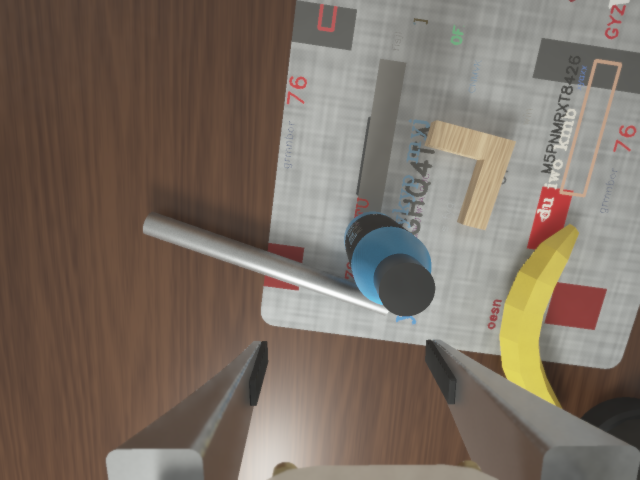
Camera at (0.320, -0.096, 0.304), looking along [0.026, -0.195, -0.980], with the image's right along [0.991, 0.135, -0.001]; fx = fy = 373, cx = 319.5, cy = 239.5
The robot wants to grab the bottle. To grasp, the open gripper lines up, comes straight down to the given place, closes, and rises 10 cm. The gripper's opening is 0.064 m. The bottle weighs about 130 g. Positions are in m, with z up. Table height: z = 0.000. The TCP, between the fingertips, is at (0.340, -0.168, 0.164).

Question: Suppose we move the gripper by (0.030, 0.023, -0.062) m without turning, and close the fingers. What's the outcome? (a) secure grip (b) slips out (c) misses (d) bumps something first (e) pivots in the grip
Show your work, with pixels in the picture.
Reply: Open fingertips: (341, 265) and (455, 264)
Their height above the table: 0.102 m
Way in: clear.
The fingers overlap it by 0.026 m from their tips.
Width at the pads: 0.032 m
Once gripped, the pads press on it about 30° from head-on.
Weight: about 130 g
Center of mass: (382, 255), 0.005 m horizontally from the middle of where it's gripped
The pads can hold that.
Answer: a
